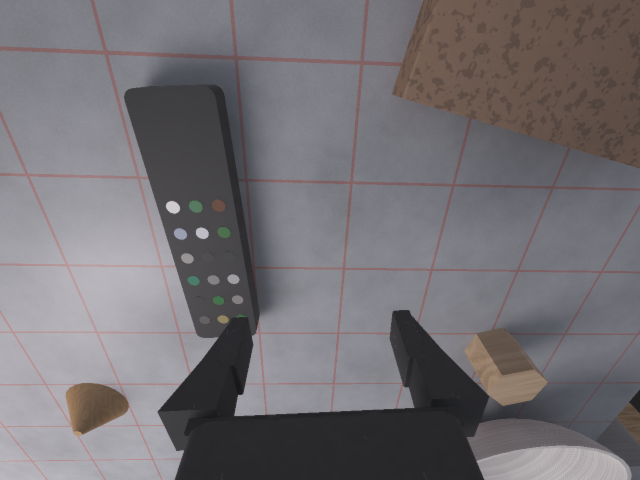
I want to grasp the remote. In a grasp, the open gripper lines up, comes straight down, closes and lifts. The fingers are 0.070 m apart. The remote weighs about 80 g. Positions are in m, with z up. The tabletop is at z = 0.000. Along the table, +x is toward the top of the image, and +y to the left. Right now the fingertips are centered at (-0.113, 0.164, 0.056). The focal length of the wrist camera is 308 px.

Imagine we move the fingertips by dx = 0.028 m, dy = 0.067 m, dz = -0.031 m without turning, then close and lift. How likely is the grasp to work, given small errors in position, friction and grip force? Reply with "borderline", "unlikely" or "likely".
unlikely

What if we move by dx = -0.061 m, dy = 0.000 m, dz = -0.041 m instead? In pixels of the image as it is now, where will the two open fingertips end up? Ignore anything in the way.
(270, 349) and (368, 345)

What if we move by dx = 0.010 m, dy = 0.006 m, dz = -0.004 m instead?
(237, 311) and (378, 305)

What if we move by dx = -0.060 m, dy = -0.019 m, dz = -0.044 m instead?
(297, 346) and (394, 341)

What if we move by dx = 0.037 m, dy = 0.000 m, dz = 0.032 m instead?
(224, 323) and (423, 314)
